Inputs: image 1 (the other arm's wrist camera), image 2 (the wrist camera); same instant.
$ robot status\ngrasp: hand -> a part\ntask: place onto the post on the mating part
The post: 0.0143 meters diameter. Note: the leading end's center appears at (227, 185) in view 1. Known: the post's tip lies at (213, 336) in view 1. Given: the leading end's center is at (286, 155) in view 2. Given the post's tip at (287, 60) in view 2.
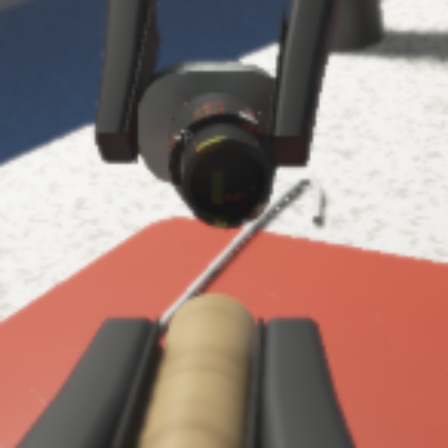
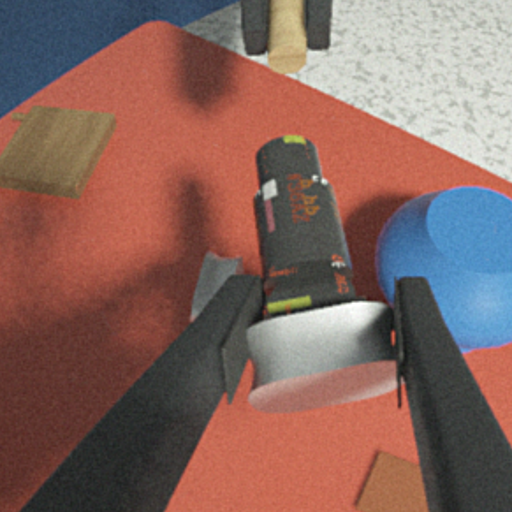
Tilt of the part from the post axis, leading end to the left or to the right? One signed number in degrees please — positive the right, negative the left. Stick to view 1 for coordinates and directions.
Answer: 6.5
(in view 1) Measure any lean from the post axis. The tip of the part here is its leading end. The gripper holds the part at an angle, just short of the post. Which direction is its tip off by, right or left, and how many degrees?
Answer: Right, 6.5 degrees
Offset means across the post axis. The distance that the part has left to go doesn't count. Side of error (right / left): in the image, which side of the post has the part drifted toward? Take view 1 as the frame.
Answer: Left
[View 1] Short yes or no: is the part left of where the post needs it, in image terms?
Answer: Yes
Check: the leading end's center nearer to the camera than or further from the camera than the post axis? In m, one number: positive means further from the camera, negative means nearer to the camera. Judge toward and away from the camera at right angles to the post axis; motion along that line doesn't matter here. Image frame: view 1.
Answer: -0.0107
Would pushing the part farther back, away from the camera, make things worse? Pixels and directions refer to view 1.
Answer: No
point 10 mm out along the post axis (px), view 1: (217, 313)
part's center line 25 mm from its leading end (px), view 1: (221, 157)
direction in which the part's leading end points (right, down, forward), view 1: [0.12, 0.28, -0.95]
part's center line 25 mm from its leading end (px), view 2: (298, 227)
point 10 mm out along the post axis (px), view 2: (287, 79)
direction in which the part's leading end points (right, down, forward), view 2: [-0.22, -0.83, 0.51]
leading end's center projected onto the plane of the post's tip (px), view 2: (284, 37)
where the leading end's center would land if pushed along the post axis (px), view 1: (209, 270)
